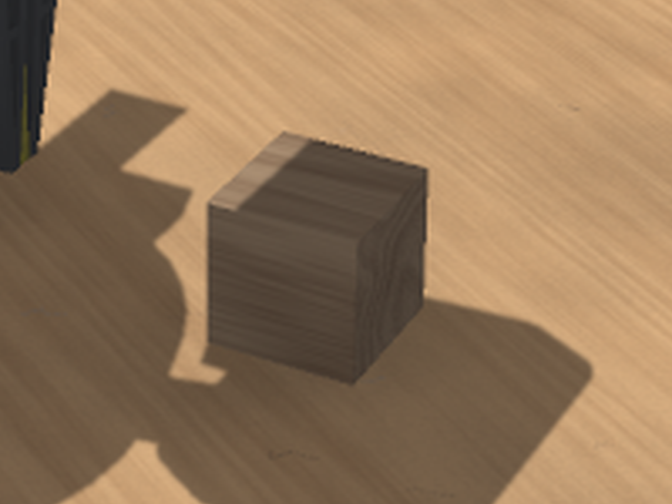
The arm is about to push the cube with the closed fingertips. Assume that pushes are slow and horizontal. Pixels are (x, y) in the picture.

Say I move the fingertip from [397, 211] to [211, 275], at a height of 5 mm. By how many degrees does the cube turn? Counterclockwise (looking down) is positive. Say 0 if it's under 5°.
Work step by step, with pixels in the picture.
In the picture, it goes mostly left.
The center of mass is at [317, 255]. Projected to the push's height, it's at [316, 297].
The push's line passes above the center of mass.
Pushing left, above the center of mass, turns it counterclockwise.
Answer: 49
